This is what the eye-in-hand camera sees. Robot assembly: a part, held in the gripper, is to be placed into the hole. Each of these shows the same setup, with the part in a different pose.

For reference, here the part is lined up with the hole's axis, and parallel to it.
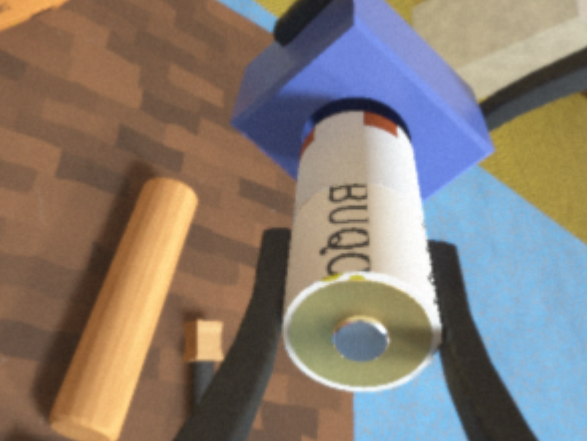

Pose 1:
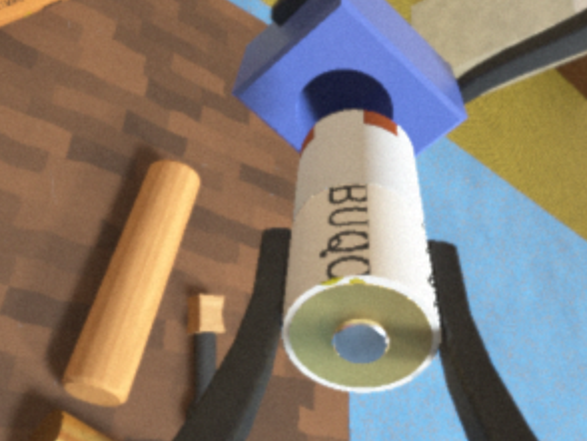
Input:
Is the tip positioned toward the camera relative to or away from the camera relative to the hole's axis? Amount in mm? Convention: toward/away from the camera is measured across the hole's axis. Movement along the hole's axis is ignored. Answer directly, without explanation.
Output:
3.6 mm toward
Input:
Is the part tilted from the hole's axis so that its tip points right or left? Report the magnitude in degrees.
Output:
0°
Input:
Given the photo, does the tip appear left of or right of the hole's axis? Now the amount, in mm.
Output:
2.9 mm right
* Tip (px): (356, 157)
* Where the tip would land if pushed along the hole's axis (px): (354, 100)

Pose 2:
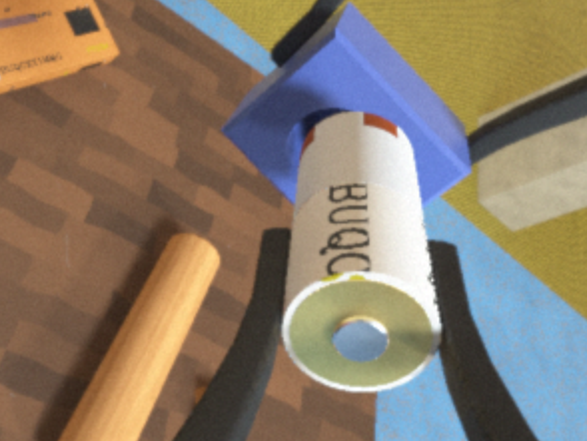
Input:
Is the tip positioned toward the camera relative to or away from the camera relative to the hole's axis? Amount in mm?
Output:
6.6 mm toward
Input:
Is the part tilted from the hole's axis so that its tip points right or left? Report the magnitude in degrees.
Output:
8° left
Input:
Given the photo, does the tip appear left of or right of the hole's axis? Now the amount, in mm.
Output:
4.7 mm right
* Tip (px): (356, 159)
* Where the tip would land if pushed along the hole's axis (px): (361, 138)

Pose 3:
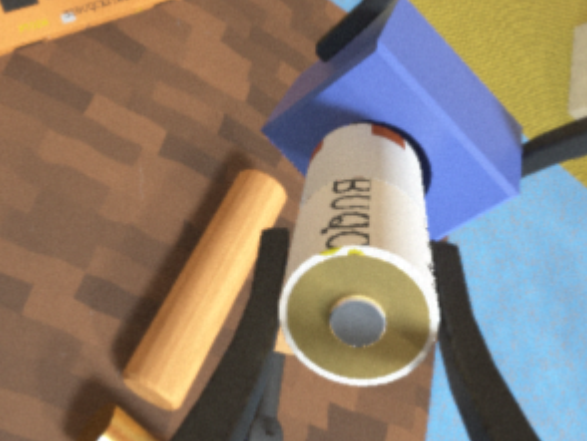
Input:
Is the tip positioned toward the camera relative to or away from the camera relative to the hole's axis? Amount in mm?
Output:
1.3 mm toward
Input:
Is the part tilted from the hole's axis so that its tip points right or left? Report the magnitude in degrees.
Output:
9° left
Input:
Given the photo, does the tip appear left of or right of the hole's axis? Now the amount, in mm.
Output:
2.3 mm left
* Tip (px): (363, 175)
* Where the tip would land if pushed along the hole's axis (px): (369, 160)

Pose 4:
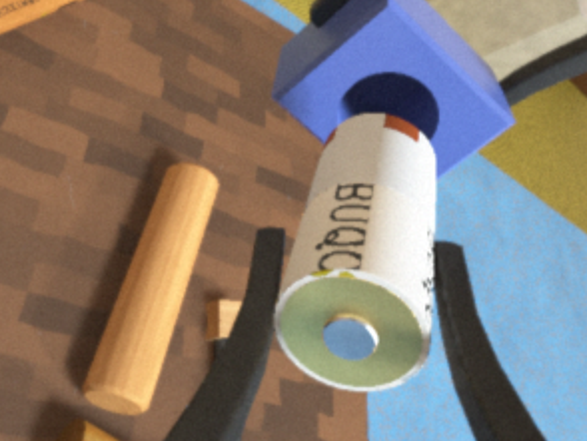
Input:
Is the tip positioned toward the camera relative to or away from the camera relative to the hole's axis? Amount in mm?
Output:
1.3 mm toward
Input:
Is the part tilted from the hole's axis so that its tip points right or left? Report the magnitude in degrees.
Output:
8° right
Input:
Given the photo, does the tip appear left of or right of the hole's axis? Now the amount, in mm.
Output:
3.4 mm left
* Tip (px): (378, 162)
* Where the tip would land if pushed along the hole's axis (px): (374, 113)

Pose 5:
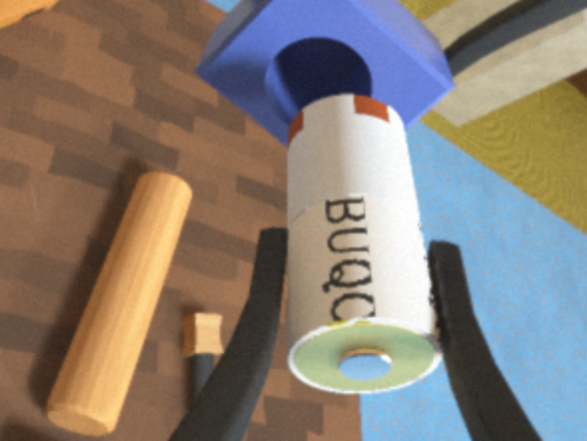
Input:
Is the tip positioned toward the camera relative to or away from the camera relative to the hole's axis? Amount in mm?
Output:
4.4 mm away
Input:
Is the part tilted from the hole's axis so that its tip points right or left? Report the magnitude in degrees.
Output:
4° left
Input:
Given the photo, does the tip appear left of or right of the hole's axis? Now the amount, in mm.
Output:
6.7 mm right
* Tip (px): (345, 134)
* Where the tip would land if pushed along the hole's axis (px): (345, 104)
